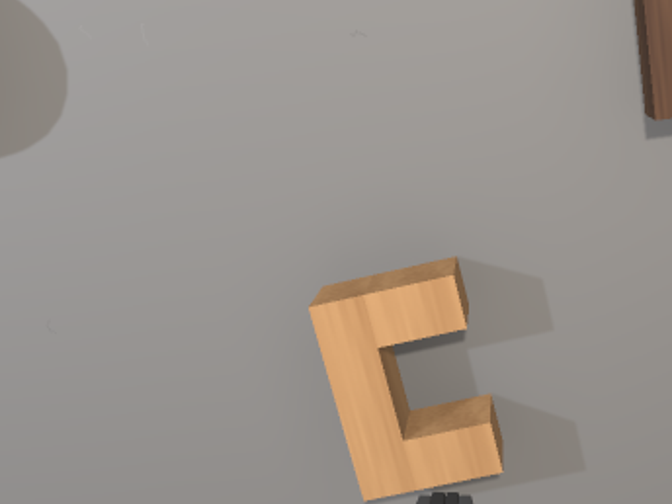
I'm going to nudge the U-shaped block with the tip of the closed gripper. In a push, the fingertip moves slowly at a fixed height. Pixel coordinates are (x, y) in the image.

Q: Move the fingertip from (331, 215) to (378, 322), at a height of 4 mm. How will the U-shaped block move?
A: It slides along with almost no turn.
